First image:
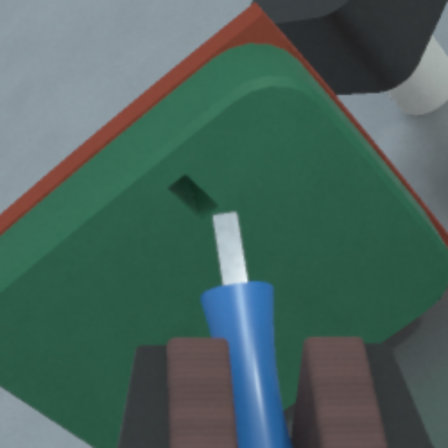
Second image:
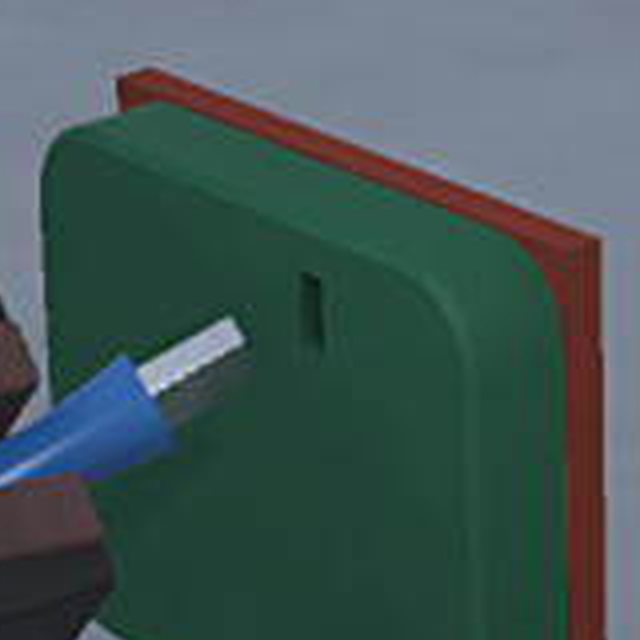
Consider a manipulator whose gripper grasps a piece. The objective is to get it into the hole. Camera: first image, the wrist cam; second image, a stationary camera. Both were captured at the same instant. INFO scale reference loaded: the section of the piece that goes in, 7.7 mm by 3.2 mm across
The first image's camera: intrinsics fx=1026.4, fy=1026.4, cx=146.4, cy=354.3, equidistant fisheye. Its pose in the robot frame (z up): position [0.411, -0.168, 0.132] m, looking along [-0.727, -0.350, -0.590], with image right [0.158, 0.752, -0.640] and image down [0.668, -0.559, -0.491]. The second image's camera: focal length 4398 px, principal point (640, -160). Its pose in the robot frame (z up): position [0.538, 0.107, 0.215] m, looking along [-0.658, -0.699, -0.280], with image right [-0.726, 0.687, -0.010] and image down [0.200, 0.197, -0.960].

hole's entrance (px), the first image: (193, 197)
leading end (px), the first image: (226, 223)
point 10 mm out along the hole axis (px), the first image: (207, 237)
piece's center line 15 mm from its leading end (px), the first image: (242, 331)
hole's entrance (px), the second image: (311, 312)
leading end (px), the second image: (245, 347)
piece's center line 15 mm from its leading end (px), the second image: (104, 427)
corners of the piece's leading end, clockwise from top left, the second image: (229, 316), (244, 341), (260, 378), (245, 353)
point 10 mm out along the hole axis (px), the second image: (229, 341)
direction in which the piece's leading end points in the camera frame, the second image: [0.86, -0.48, 0.19]
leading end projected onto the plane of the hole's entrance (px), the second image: (334, 316)
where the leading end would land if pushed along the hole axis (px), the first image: (209, 179)
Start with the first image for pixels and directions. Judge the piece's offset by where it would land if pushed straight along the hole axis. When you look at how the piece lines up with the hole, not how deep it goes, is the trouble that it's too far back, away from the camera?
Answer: No
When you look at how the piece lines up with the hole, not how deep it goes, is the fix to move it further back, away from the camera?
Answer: Yes
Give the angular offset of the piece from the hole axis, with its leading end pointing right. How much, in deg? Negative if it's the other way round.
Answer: 11
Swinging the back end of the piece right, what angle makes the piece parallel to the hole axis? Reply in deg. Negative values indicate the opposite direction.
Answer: 11
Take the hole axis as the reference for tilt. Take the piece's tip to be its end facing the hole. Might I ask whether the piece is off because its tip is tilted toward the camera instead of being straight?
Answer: Yes
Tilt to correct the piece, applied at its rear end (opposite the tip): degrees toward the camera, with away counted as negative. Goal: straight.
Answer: 31°
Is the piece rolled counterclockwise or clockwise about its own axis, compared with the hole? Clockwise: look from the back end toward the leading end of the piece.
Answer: clockwise
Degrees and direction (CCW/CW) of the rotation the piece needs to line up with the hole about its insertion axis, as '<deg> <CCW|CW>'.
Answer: 29 CCW
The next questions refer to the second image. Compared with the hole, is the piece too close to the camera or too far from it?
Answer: Too close
